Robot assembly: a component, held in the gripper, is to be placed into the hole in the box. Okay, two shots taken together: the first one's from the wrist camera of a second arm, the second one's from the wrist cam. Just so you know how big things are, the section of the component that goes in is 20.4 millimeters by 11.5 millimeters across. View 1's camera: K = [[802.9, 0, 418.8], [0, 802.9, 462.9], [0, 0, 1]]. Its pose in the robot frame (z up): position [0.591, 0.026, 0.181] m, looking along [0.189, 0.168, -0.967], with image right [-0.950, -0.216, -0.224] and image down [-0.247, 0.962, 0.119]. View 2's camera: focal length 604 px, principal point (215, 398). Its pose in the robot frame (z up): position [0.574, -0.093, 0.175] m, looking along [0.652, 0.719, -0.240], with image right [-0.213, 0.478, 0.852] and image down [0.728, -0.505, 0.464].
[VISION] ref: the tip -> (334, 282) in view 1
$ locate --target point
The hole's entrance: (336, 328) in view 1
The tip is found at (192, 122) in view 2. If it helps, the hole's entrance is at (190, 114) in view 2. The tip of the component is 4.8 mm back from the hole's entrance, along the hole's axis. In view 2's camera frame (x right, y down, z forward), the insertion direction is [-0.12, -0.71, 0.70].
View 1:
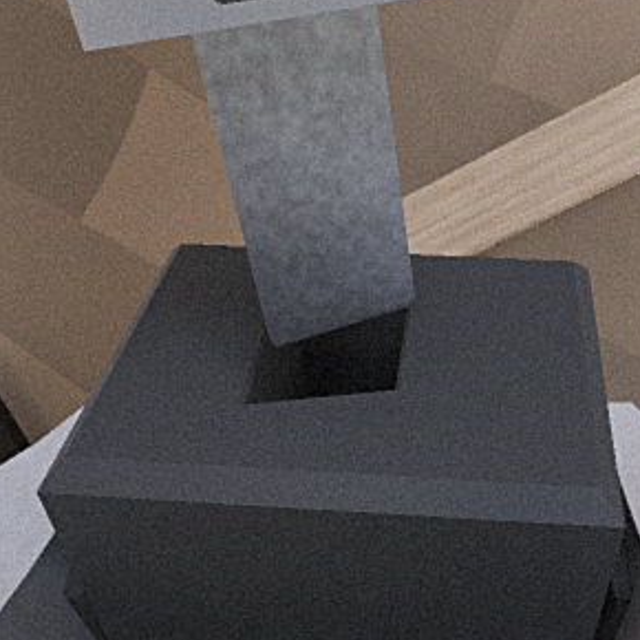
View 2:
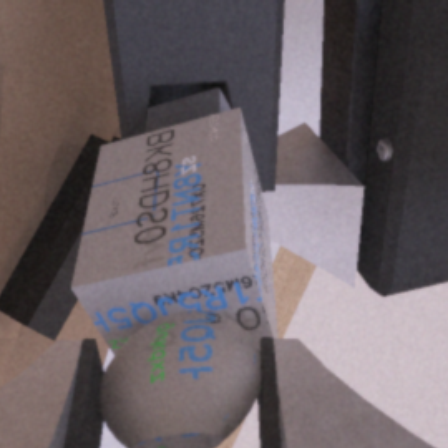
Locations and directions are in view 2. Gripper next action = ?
Swing the component's rear end 8° to the right and 6° nearer to the camera, pivoting on its tip. Turn it 15° clockwise, as seen from its rear end. Then push it straight in.
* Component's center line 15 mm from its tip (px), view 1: (298, 94)
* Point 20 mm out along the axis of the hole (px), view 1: (318, 99)
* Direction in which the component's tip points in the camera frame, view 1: [0.12, 0.79, 0.60]
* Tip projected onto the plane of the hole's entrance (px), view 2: (190, 114)
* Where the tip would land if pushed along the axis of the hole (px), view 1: (338, 328)

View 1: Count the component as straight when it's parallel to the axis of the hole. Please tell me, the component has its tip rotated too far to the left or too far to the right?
Too far to the right.

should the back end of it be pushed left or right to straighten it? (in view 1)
right
